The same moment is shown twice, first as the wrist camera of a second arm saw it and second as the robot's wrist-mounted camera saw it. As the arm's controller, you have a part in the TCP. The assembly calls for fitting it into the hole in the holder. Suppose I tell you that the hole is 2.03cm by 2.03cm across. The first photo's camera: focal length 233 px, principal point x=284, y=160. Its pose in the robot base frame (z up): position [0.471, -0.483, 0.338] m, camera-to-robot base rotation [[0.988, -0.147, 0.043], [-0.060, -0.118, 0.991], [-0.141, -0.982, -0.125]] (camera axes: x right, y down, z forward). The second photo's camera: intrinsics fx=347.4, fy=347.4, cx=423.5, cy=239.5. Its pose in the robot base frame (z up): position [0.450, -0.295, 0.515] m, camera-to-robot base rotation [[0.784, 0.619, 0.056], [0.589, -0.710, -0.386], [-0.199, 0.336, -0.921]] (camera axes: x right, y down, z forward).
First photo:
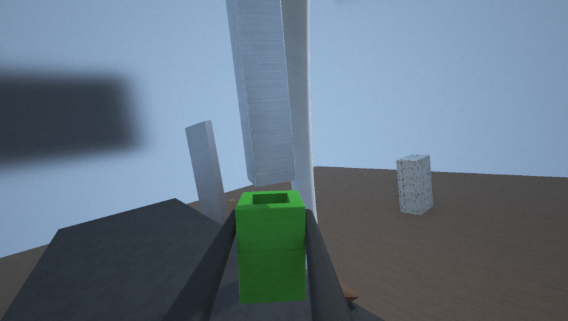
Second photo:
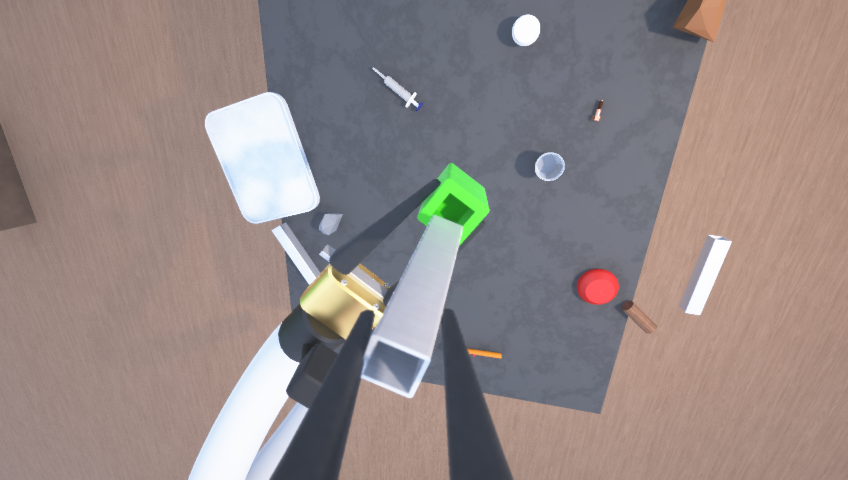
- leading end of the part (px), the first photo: x=270, y=179
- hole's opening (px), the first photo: x=270, y=198
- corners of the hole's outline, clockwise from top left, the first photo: x=253, y=194, x=287, y=193, x=290, y=202, x=250, y=204
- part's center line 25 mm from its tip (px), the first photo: x=265, y=128
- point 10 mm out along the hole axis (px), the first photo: x=269, y=180
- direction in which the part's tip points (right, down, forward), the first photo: [0.09, 0.98, 0.17]
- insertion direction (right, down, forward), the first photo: [0.02, 0.99, 0.11]
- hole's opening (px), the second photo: x=452, y=214
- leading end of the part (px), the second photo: x=442, y=234
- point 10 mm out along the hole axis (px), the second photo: x=452, y=219
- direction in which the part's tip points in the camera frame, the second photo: [0.19, -0.40, 0.90]
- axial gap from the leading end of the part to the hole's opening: 12.8 mm
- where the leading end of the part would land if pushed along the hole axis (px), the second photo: x=443, y=226
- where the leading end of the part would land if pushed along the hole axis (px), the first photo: x=271, y=203
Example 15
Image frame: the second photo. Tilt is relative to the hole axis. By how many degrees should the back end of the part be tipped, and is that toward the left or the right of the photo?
5°, toward the right.
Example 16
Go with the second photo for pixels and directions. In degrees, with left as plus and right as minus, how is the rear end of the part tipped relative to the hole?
+5°
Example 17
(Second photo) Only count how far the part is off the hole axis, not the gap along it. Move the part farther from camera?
No
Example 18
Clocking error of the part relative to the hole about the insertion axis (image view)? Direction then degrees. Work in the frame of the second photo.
CCW 17 deg
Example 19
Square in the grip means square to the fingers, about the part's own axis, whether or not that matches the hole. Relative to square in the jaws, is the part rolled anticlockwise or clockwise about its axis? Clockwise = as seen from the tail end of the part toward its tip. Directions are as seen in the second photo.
clockwise
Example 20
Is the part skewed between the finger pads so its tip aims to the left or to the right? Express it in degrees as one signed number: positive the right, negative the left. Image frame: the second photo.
10
